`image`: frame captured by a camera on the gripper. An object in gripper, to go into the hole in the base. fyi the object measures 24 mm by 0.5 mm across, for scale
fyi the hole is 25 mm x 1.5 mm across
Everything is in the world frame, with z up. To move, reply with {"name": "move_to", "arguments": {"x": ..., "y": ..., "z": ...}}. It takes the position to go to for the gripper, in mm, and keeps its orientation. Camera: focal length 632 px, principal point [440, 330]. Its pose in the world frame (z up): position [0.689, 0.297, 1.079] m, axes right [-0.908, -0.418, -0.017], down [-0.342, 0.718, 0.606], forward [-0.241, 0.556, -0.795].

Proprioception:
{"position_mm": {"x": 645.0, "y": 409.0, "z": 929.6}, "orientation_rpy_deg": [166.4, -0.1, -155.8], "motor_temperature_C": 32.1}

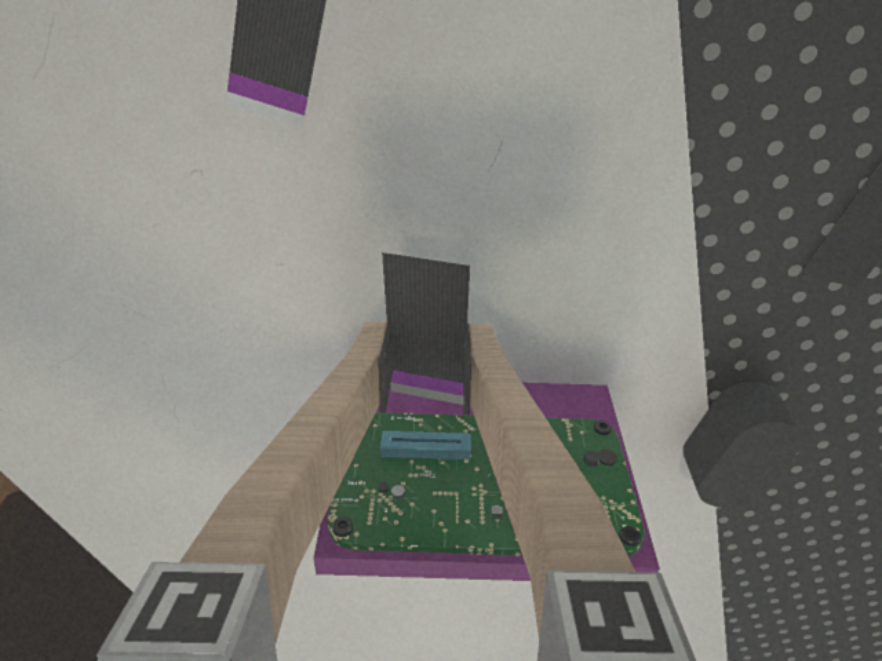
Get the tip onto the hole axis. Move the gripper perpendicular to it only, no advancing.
{"name": "move_to", "arguments": {"x": 645.2, "y": 409.1, "z": 922.8}}
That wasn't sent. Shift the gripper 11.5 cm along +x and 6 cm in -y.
{"name": "move_to", "arguments": {"x": 760.0, "y": 349.0, "z": 929.6}}
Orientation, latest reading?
[166.4, -0.1, -155.8]
